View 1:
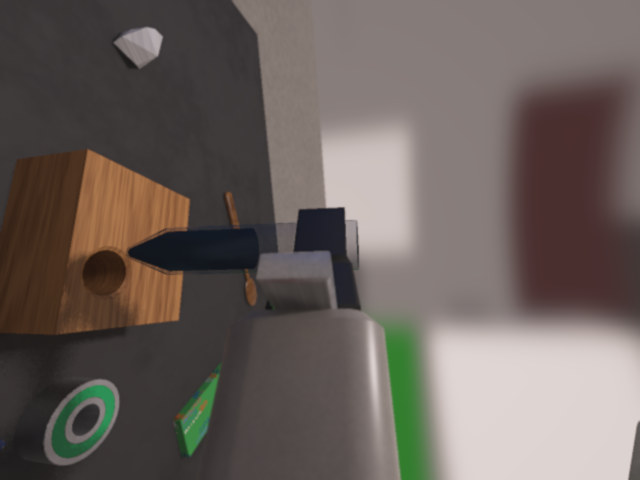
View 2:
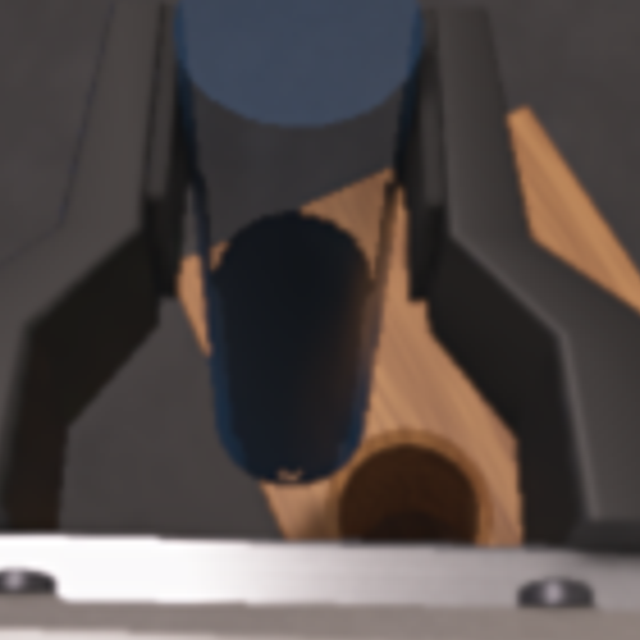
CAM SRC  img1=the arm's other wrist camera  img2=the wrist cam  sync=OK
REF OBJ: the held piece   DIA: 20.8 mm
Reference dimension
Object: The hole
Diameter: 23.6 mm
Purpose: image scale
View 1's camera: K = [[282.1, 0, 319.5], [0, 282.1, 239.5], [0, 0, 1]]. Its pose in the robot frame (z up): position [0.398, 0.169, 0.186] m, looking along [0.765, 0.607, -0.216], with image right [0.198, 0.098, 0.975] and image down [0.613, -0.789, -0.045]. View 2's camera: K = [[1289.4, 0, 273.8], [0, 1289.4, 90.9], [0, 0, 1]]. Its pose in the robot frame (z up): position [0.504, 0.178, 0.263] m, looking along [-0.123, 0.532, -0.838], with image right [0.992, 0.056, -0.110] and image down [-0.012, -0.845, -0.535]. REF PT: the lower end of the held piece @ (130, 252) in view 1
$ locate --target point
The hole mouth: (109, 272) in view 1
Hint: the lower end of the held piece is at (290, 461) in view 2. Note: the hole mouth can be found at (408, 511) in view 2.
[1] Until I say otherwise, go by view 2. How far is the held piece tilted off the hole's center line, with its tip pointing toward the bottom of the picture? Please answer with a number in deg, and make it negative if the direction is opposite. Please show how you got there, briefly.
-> Tip at (290, 461)
50 mm back along its center line: (293, 306)
If it were straight, that would be at (246, 333)
The difference has a component of 26.3 px toward the top of the picture
At about 8.14 px/mm, that's 26.3 / 8.14 = 3.2 mm
Its rear end leans asin(3.2 / 50) = 4° that way, so its tip points toward the bottom of the picture
=> +4
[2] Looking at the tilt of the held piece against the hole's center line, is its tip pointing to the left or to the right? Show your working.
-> Tip at (290, 461)
50 mm back along its center line: (293, 306)
If it were straight, that would be at (246, 333)
The difference has a component of 45.9 px to the right
At about 8.63 px/mm, that's 45.9 / 8.63 = 5.3 mm
Its rear end leans asin(5.3 / 50) = 6° that way, so its tip points to the left
=> left
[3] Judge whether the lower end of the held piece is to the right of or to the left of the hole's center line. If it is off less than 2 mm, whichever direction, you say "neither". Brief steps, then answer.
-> Tip at (290, 461), hole at (408, 511)
Gap along the axis ≈ 27.7 mm
Pushed straight in, it lands at (307, 511)
Its miss has a component of 101.2 px to the left
Scale that way ≈ 6.08 px/mm
Offset = 101.2 / 6.08 = 16.6 mm
=> left
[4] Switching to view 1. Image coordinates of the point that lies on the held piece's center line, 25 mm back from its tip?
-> (182, 250)
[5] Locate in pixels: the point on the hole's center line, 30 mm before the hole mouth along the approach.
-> (158, 271)
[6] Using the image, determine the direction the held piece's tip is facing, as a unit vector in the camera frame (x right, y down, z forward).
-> [-0.99, 0.04, 0.09]
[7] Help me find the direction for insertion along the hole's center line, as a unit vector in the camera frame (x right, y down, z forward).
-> [-0.98, 0.05, 0.22]
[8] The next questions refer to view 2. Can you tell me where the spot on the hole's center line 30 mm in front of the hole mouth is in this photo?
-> (403, 456)
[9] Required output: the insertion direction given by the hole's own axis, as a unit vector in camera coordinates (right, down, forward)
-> [0.11, 0.53, 0.84]
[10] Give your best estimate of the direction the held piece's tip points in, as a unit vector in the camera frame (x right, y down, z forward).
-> [0.00, 0.59, 0.81]
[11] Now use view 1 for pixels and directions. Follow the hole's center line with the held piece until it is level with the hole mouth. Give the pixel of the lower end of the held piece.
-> (81, 254)
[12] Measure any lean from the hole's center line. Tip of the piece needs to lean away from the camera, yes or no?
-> Yes
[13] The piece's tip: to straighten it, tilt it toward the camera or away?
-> Away, by 7°.
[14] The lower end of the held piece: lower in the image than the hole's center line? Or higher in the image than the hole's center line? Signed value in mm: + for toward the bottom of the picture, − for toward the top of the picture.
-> -9.1
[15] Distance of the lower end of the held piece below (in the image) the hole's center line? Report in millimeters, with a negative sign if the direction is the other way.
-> -9.1
